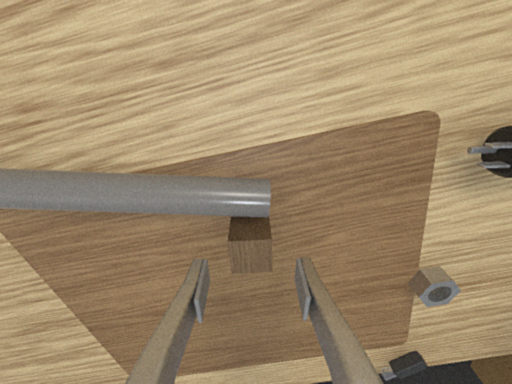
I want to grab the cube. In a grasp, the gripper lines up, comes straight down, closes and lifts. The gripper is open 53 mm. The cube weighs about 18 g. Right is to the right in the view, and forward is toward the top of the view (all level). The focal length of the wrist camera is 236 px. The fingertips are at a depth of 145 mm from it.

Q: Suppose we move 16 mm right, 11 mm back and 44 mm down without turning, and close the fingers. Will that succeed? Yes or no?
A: No
